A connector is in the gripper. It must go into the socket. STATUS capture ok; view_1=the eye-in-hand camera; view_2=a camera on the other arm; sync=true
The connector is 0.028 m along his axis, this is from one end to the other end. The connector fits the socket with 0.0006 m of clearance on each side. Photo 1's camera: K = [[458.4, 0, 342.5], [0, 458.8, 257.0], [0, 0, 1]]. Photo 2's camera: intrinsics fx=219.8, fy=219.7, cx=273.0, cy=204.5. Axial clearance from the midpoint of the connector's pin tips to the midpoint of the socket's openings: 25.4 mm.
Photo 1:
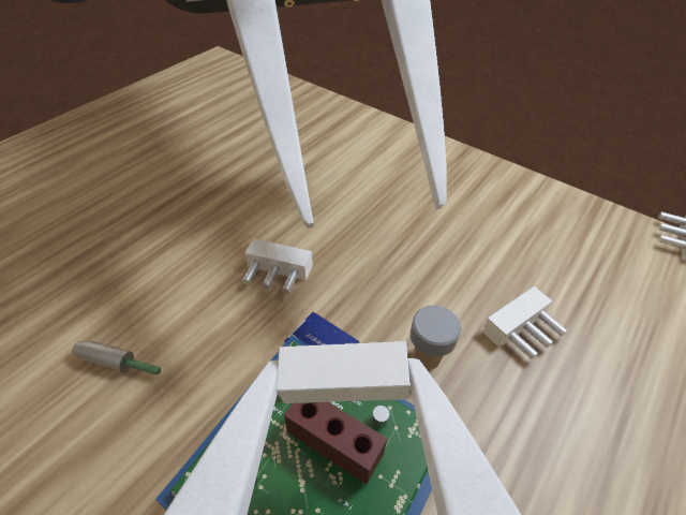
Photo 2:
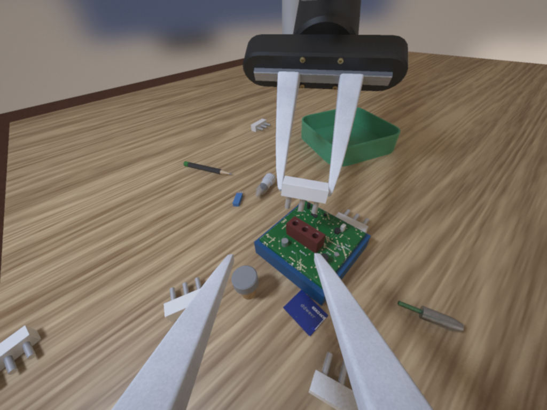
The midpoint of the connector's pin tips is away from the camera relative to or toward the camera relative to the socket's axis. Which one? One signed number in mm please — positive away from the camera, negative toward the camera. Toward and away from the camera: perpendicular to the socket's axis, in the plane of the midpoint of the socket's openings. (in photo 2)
0
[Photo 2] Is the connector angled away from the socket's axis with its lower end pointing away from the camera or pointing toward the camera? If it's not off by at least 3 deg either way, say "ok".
Toward
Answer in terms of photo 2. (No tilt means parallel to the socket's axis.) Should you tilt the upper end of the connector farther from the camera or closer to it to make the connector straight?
closer
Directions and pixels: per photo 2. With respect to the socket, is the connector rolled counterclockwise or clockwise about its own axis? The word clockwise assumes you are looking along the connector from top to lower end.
Counterclockwise
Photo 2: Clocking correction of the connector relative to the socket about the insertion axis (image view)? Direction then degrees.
CW 32 deg
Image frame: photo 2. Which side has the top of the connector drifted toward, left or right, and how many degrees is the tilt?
Right, 7°
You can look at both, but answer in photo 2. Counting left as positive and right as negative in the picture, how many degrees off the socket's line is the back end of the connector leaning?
-7°
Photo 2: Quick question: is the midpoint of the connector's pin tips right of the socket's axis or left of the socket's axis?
Left
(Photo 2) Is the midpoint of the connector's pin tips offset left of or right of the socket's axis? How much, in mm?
Left, 5 mm
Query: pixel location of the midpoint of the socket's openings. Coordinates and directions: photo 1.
(334, 426)
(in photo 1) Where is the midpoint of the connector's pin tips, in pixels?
(350, 395)
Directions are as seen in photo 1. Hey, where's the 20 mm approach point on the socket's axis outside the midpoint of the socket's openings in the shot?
(334, 402)
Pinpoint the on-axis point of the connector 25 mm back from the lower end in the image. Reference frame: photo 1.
(342, 369)
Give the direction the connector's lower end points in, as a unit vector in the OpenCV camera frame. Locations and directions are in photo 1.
[0.10, 0.55, 0.83]
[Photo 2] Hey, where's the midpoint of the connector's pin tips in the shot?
(300, 209)
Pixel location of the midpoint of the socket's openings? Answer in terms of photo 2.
(305, 228)
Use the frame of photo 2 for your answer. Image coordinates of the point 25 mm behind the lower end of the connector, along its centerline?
(305, 185)
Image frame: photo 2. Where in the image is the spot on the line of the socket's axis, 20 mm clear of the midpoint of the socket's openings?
(306, 214)
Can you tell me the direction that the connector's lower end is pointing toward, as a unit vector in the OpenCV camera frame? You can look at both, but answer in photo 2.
[-0.09, 0.80, 0.59]
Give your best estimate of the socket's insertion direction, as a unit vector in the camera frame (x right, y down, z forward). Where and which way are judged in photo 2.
[0.05, 0.72, 0.69]
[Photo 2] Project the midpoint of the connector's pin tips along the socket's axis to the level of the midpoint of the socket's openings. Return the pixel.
(299, 228)
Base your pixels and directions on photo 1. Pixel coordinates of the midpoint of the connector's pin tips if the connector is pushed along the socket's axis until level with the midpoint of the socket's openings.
(348, 426)
